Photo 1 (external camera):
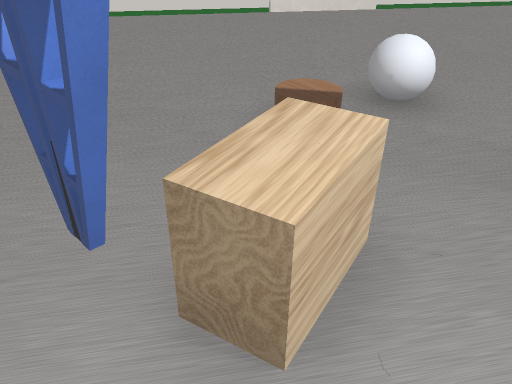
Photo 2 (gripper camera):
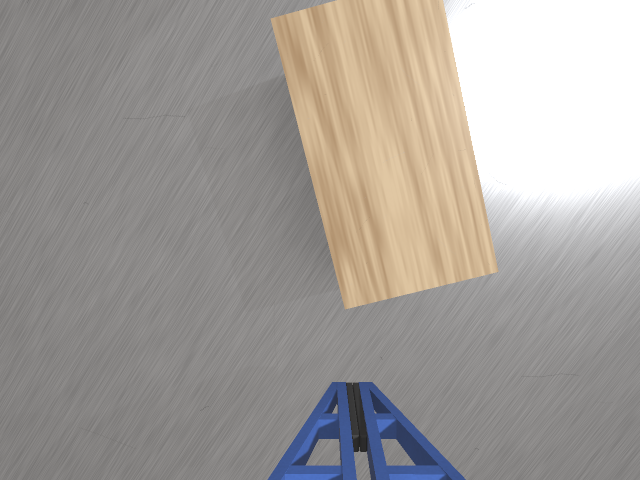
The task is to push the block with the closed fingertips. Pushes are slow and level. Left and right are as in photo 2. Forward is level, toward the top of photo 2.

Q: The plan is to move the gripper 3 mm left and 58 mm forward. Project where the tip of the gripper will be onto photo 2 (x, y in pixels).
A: (344, 234)

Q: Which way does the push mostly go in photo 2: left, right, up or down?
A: up

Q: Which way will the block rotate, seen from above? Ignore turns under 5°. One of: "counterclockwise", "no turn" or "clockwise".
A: clockwise

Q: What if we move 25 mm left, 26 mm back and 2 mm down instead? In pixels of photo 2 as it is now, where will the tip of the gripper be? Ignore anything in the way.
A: (286, 449)

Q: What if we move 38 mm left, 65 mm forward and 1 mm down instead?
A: (245, 213)

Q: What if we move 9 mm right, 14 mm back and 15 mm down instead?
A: (371, 403)

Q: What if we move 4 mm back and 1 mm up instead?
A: (352, 399)

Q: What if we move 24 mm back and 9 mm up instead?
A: (353, 462)

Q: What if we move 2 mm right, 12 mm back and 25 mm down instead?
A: (352, 387)

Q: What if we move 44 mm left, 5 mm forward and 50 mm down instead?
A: (254, 330)

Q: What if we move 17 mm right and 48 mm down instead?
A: (380, 341)
